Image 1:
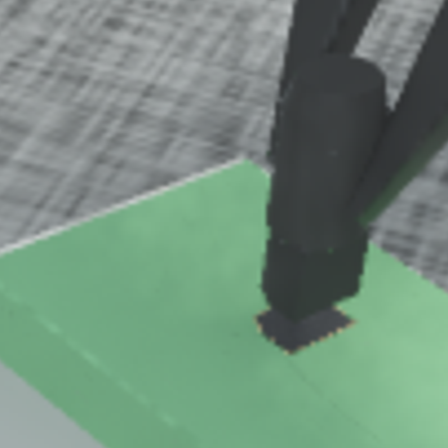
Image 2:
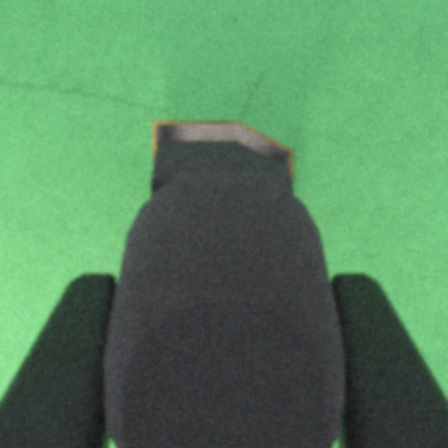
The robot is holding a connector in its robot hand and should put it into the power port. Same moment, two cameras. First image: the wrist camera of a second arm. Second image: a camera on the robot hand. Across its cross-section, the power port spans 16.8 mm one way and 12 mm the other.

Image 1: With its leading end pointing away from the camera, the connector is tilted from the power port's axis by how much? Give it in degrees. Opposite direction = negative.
0

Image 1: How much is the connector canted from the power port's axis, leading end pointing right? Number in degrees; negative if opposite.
0

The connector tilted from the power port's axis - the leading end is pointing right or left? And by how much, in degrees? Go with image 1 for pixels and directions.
0°
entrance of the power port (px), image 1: (300, 321)
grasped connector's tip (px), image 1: (304, 294)
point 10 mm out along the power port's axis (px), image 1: (308, 275)
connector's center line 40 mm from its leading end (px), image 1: (338, 93)
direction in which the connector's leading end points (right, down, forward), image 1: [-0.12, 0.74, 0.66]
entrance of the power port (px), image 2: (223, 215)
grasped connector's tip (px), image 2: (223, 231)
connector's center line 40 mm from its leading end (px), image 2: (224, 395)
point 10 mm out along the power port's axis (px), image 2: (223, 246)
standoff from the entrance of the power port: 6.2 mm
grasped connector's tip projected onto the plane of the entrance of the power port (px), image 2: (223, 213)
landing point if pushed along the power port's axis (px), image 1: (299, 322)
